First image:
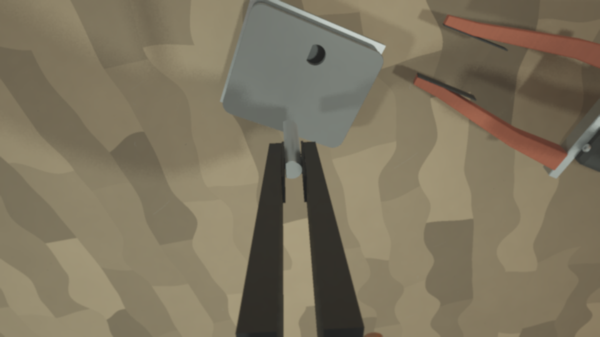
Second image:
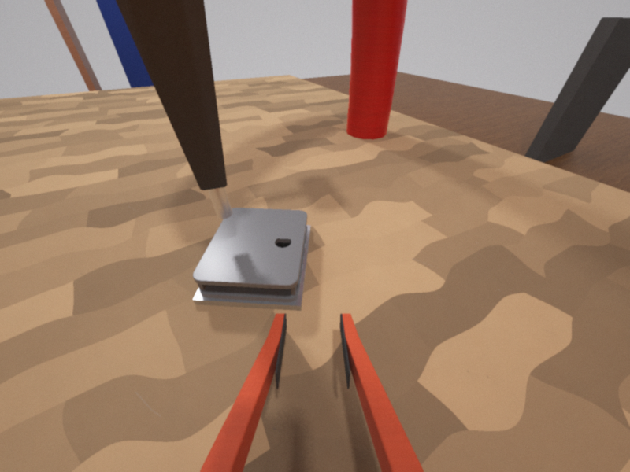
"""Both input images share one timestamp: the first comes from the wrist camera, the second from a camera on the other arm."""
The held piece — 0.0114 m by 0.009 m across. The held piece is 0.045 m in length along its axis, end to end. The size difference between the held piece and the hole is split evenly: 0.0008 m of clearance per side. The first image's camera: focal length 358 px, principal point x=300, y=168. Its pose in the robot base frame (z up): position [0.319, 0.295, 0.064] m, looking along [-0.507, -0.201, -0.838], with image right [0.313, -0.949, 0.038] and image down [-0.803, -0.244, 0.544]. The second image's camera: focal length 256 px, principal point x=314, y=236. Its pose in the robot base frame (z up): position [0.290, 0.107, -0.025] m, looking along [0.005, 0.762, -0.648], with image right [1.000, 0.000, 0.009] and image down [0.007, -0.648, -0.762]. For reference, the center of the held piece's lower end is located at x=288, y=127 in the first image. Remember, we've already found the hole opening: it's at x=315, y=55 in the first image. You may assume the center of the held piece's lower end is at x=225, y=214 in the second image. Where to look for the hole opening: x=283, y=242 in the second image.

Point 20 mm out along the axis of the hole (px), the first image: x=318, y=64
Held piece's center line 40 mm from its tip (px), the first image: x=291, y=164
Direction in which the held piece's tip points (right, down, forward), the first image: [-0.06, -0.58, 0.81]
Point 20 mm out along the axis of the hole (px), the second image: x=281, y=221
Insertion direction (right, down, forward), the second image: [-0.01, 0.76, 0.65]
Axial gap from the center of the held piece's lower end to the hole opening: 23.1 mm
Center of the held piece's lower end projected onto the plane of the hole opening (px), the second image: x=231, y=237
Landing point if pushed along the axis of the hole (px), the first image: x=288, y=112
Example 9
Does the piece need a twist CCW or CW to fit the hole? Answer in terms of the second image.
It needs a 23.2° twist CW.
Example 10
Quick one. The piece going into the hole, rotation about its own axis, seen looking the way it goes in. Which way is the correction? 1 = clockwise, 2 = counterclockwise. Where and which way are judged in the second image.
1
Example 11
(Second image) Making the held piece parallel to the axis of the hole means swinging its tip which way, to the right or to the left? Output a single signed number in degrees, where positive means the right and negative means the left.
-2.8
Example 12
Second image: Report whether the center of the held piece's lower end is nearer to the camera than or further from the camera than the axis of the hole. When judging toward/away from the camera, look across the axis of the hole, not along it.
Further
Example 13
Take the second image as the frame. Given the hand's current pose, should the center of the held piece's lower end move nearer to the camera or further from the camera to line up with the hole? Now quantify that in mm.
Nearer, 16.3 mm
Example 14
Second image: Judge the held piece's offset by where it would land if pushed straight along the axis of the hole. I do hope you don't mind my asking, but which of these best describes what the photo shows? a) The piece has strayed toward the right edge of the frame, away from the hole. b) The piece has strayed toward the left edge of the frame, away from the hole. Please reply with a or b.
b
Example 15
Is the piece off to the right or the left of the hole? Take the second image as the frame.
It's off to the left.
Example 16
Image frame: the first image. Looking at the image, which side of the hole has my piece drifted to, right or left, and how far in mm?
Left, 21.9 mm
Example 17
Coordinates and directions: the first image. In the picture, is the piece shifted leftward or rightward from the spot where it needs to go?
It's shifted leftward.
